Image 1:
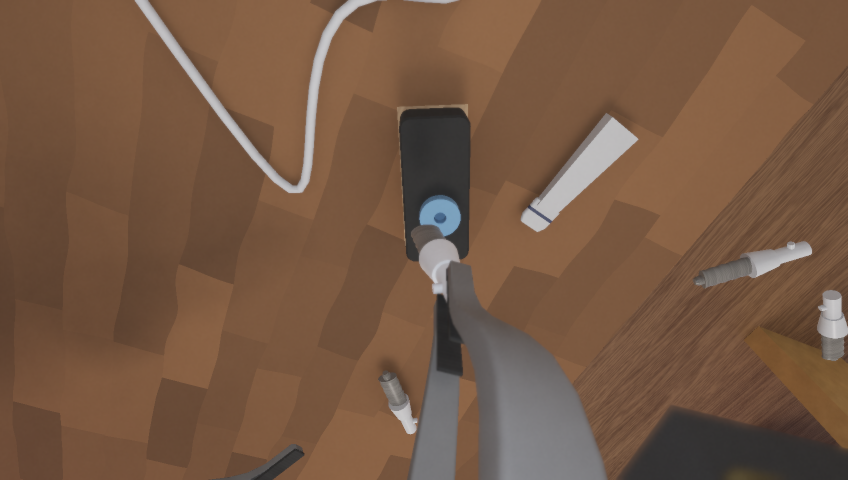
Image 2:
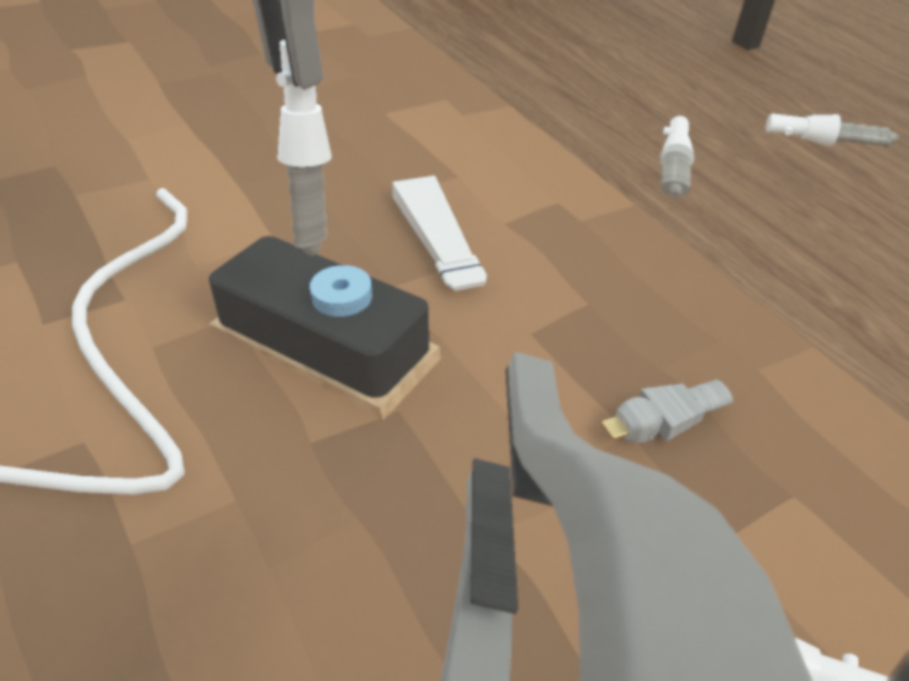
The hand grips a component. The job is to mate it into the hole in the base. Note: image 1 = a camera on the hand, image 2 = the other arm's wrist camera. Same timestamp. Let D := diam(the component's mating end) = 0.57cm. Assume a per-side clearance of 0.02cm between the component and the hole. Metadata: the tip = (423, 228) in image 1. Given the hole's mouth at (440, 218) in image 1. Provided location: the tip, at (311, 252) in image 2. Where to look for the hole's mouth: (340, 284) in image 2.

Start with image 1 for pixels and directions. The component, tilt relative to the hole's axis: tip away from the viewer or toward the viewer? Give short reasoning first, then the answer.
Tip at (423, 228)
30 mm back along its center line: (437, 255)
If it were straight, that would be at (425, 260)
The difference has a component of 3.7 px toward the viewer
At about 2.16 px/mm, that's 3.7 / 2.16 = 1.7 mm
Its back end leans asin(1.7 / 30) = 3° that way, so its tip points away from the viewer
So: away
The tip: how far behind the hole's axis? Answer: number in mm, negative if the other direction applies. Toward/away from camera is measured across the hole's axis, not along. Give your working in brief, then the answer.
Image 1: tip at (423, 228), hole at (440, 218)
Image 2: tip at (311, 252), hole at (340, 284)
Let g be the gap along the axis, d the offset away from image 1's camera, and s the offset to the right in image 1
s ≈ -8.4 mm
In image 1 it looks 3.7 mm out along the axis: 0.41 g + 0.91 d + 0.04 s = 3.7
In image 2 it looks 11.1 mm out along the axis: 0.79 g - 0.38 d + 0.48 s = 11.1
Solving: g = 17.5 mm, d = -3.4 mm
So: -3.4
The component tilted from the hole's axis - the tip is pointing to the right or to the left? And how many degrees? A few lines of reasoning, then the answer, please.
Tip at (423, 228)
30 mm back along its center line: (437, 255)
If it were straight, that would be at (425, 260)
The difference has a component of 12.2 px to the right
At about 2.48 px/mm, that's 12.2 / 2.48 = 4.9 mm
Its back end leans asin(4.9 / 30) = 9° that way, so its tip points to the left
So: left, 9°
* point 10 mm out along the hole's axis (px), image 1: (441, 226)
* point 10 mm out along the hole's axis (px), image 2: (337, 260)
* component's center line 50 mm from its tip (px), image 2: (300, 97)
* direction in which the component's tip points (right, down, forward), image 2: [-0.03, 0.84, 0.54]
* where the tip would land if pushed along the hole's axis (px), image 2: (317, 294)
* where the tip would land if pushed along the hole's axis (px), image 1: (422, 213)
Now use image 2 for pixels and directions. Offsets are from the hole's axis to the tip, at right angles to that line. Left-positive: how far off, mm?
8.0 mm
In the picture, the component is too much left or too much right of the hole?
Too much left
